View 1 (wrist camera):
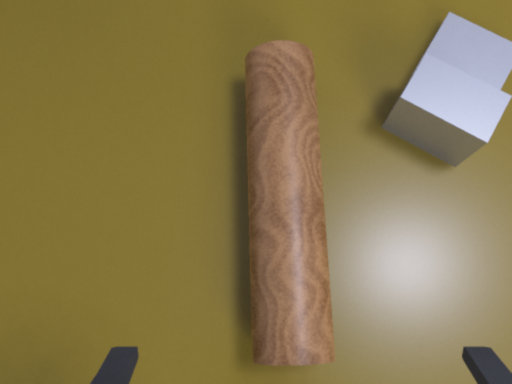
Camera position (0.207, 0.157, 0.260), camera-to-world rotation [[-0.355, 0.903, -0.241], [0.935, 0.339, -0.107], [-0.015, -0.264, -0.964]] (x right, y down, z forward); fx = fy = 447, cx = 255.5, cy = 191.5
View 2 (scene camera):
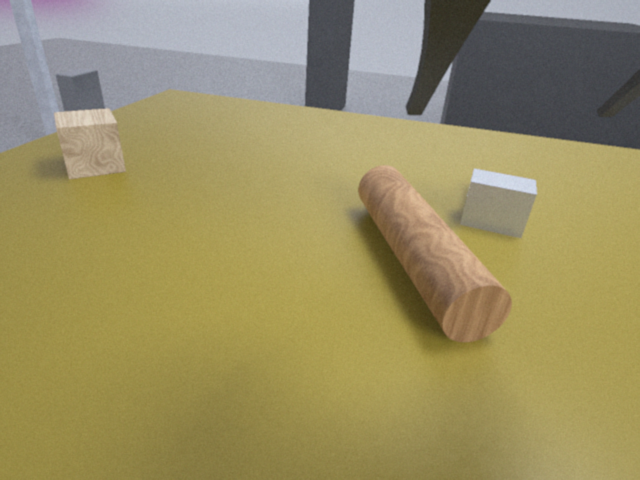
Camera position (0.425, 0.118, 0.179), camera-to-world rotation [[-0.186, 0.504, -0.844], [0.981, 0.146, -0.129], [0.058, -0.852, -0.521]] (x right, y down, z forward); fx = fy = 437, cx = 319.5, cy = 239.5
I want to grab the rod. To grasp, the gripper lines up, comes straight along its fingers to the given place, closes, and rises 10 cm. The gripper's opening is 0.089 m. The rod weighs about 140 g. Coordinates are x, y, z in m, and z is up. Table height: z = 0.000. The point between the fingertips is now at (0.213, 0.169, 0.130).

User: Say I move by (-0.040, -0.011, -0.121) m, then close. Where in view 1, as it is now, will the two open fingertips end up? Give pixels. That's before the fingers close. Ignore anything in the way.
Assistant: (208, 257) and (367, 256)

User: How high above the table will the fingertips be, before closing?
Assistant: 0.009 m

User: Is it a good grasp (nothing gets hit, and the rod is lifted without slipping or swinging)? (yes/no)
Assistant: yes
